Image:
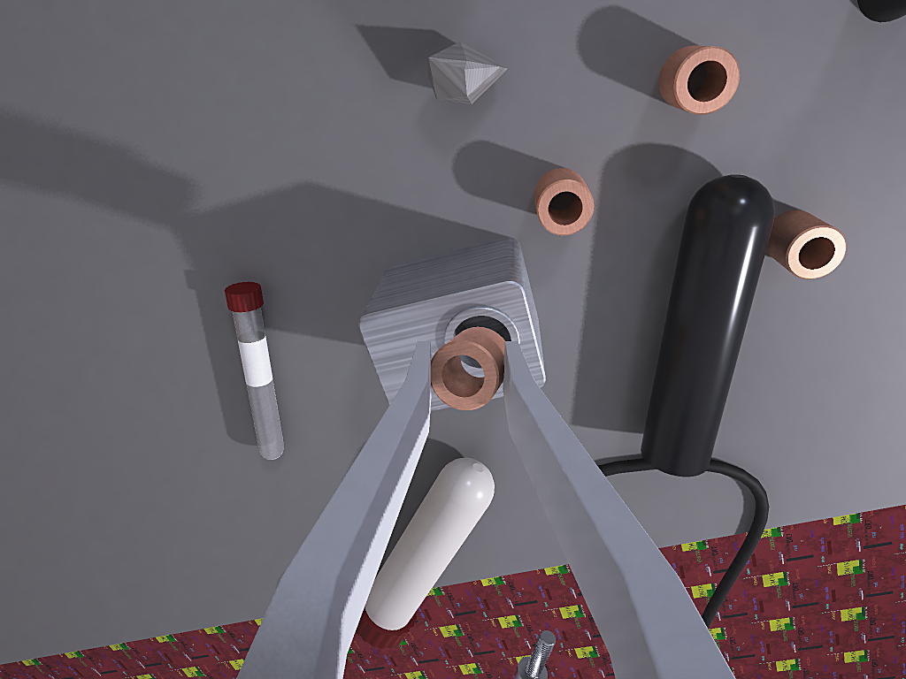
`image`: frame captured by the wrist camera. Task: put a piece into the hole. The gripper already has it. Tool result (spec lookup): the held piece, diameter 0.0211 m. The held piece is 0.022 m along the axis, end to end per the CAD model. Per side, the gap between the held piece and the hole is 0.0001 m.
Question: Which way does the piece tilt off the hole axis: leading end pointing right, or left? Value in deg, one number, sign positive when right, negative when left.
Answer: +11
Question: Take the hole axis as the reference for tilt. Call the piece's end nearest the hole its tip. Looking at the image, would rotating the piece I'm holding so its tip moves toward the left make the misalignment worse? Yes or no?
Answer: No
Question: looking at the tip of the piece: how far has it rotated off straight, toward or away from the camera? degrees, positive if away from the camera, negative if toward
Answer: +15°
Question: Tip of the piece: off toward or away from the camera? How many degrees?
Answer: Away, 15°
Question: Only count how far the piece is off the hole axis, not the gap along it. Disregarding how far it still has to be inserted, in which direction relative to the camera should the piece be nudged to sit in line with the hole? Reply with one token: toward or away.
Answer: away
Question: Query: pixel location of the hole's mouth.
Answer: [481, 342]
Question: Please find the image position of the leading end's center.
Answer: [479, 358]
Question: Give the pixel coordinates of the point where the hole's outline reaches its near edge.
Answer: [483, 315]
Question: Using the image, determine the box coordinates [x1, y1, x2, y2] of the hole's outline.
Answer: [452, 315, 511, 368]
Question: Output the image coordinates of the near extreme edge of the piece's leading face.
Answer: [483, 327]
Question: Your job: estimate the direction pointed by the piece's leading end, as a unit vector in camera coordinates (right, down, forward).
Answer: [0.26, -0.20, 0.95]
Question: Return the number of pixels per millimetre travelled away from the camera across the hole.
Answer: 2.5
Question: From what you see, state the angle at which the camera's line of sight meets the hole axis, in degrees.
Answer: 27°
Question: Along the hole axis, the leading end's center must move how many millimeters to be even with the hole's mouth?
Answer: 19.8 mm
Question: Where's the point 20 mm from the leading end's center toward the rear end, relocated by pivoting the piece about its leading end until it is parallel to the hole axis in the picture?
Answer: [476, 391]
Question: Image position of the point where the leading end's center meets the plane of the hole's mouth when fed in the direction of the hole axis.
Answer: [481, 331]
